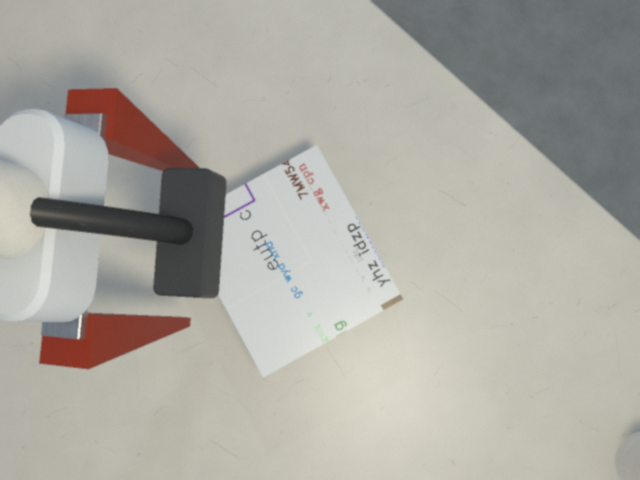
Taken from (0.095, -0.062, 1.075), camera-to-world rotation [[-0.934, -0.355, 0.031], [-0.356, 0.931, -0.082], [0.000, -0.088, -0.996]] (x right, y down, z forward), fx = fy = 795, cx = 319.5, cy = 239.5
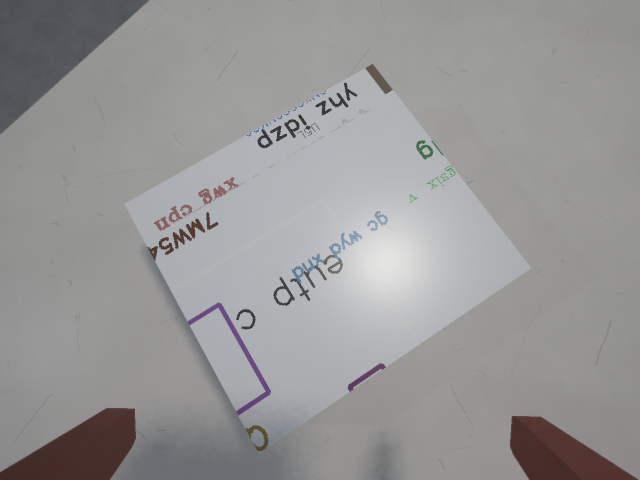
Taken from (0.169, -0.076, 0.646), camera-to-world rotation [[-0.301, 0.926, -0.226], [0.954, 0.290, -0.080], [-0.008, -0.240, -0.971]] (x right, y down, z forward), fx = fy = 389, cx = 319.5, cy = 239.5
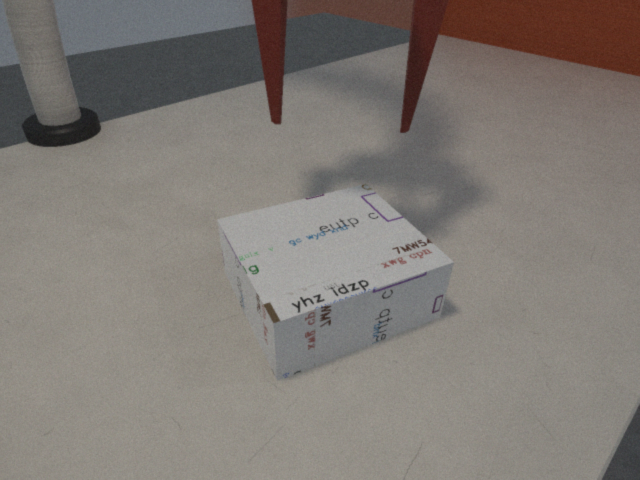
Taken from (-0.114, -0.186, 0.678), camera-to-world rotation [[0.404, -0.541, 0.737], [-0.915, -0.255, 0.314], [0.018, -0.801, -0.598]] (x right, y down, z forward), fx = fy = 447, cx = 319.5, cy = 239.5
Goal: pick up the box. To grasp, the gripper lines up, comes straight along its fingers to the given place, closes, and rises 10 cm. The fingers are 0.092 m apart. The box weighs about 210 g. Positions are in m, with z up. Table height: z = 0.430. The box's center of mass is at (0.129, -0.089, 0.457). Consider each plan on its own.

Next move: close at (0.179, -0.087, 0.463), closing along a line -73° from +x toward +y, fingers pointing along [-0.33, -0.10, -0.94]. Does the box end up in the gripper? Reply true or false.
false

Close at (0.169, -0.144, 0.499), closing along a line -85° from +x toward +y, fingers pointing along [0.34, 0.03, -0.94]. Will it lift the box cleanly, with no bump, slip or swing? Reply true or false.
false

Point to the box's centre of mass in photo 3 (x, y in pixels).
(327, 268)
